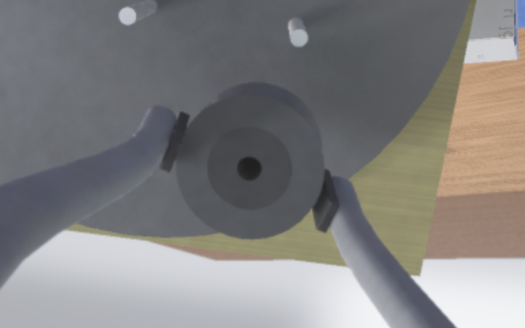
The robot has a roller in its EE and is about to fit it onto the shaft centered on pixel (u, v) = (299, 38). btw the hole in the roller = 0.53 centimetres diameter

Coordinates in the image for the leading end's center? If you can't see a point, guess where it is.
(256, 146)

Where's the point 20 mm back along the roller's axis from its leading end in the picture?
(250, 166)

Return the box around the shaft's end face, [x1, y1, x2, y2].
[290, 29, 307, 46]

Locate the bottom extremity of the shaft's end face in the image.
(298, 46)

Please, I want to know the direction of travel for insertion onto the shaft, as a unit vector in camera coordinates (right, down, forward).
[0.04, -0.24, 0.97]

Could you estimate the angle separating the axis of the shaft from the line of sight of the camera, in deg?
7°

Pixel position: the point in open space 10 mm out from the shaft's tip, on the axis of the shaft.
(300, 43)

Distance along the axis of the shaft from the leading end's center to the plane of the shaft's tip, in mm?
Hard to tell when looking along the axis: about 0 to 11 mm. A look from the side would help.

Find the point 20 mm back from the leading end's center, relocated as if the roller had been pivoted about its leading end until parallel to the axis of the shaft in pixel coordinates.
(254, 172)

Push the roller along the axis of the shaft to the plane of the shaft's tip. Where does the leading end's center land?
(257, 144)

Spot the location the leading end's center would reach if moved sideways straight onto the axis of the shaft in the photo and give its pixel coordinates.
(299, 38)

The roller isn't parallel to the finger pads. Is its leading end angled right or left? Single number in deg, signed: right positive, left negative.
7

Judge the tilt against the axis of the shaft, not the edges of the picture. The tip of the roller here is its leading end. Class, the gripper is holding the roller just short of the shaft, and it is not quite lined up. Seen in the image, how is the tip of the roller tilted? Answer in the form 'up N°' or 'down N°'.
down 4°

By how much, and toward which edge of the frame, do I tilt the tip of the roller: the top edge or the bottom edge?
4° toward the top edge

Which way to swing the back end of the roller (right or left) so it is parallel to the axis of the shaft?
Right

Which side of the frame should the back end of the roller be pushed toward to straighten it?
Right

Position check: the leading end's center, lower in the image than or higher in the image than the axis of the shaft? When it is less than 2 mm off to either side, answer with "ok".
Lower

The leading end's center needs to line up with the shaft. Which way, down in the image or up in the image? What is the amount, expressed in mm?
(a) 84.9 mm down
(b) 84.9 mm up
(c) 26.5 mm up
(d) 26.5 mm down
c

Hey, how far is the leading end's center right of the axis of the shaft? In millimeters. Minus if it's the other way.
-9.9

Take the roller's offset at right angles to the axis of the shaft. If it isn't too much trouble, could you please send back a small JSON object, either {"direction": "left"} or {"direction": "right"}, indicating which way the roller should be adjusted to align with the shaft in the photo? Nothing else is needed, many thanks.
{"direction": "right"}

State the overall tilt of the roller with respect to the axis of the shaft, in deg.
5°
